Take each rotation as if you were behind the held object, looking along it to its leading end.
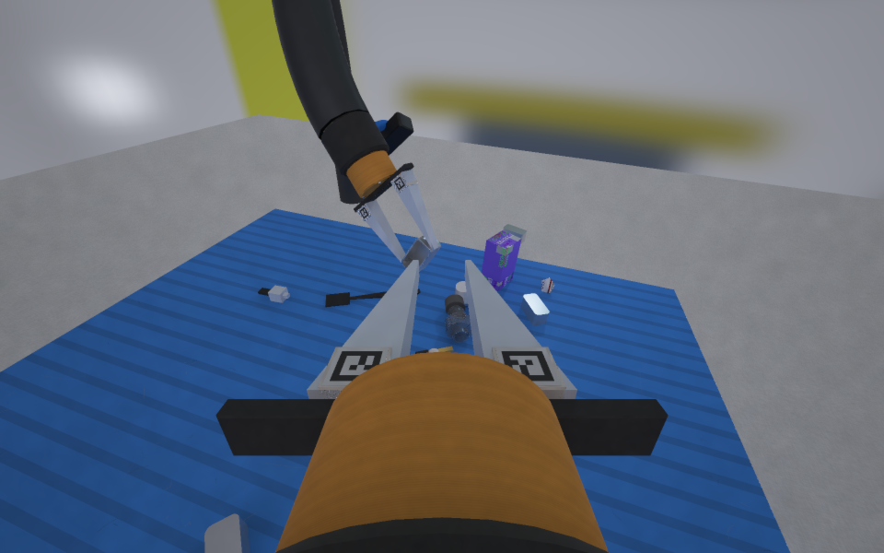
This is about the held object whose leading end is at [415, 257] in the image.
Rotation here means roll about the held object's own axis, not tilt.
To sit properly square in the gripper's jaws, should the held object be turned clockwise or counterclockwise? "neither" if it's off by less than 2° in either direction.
counterclockwise
